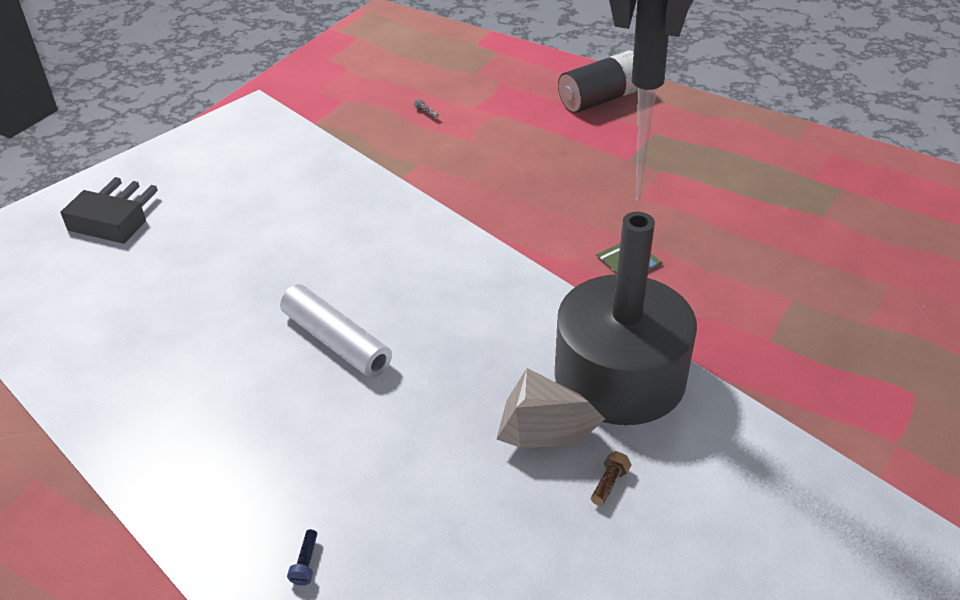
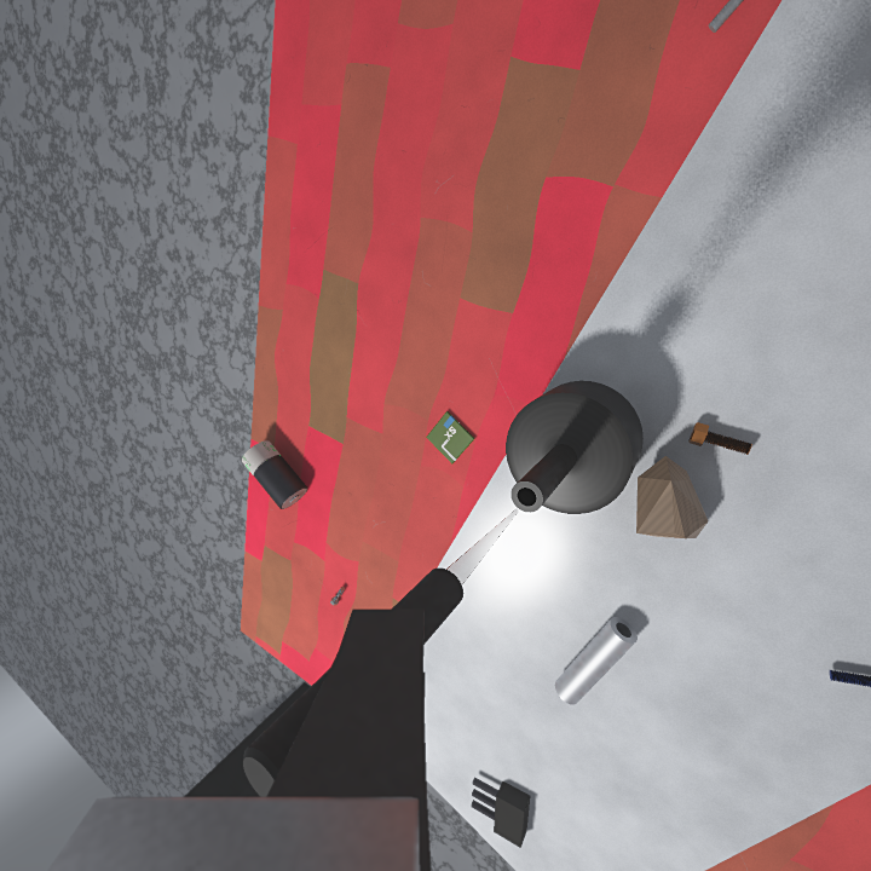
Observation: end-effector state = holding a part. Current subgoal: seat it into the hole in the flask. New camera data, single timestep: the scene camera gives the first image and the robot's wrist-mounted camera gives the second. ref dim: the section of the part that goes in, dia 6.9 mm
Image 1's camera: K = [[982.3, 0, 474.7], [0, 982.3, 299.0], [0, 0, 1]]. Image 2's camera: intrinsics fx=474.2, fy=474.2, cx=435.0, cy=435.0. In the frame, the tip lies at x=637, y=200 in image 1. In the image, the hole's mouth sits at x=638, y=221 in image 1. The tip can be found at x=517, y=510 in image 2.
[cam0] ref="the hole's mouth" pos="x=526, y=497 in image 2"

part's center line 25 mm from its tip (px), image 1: x=642, y=145
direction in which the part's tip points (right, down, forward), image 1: [0.04, 0.76, 0.65]
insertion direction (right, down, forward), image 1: [0.02, 0.73, 0.68]
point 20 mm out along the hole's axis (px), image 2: x=507, y=517
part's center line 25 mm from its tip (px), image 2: x=487, y=542
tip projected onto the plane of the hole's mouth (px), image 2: x=526, y=500
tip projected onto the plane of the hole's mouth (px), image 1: x=635, y=220
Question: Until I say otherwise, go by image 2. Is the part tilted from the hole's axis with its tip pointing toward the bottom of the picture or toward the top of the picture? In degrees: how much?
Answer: 2° up
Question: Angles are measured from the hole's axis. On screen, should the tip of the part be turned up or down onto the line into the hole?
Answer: down
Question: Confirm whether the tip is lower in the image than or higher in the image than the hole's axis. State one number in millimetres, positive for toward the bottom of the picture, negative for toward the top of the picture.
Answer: 1.3
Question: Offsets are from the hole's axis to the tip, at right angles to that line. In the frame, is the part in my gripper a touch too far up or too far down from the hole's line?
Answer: down
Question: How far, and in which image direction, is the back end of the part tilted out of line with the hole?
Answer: 2° to the left
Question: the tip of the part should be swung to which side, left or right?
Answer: left
